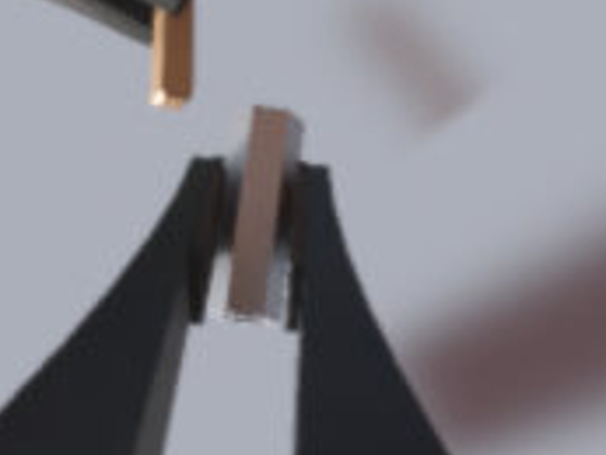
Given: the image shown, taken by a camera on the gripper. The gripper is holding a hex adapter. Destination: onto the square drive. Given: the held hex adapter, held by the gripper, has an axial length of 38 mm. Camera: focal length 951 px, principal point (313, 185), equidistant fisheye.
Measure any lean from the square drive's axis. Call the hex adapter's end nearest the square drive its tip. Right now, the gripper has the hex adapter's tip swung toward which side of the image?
Right
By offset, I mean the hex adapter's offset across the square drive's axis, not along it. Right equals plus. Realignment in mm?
-18.2 mm
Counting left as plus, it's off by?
-18.2 mm
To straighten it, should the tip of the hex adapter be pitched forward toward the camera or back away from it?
The tip should be pitched back away from the camera.
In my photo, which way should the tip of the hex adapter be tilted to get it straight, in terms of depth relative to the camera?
Away from the camera
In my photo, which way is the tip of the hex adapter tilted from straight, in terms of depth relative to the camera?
Toward the camera
